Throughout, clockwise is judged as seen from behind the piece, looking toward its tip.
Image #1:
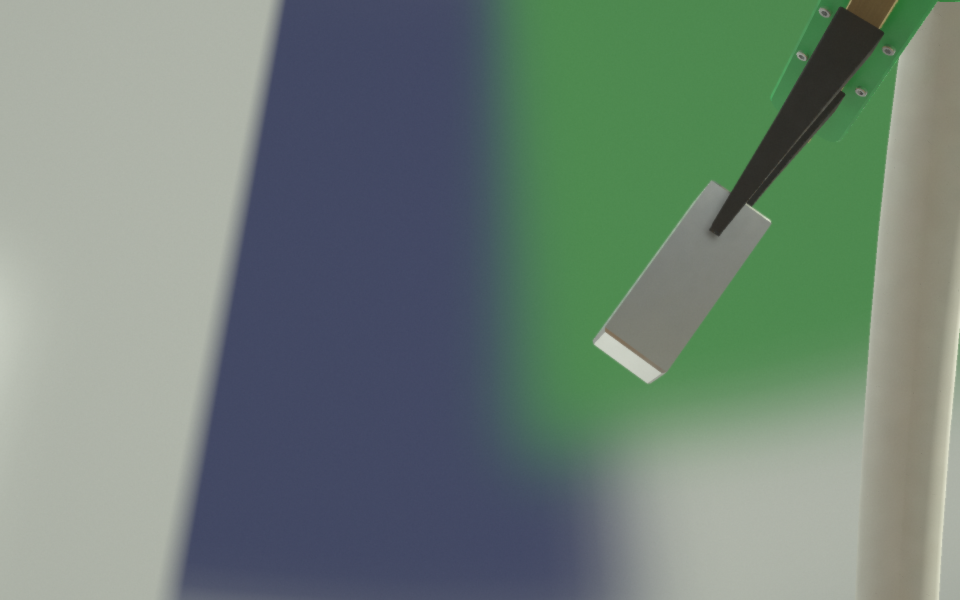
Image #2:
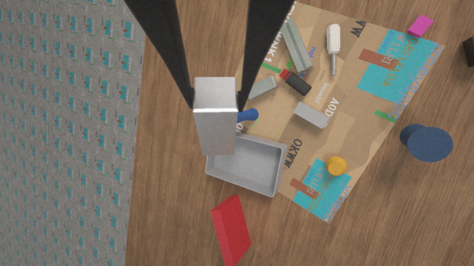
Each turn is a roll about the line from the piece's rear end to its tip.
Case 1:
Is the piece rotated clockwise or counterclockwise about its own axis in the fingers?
Counterclockwise

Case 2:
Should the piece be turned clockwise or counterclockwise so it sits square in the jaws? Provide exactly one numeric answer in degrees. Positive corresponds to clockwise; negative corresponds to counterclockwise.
6
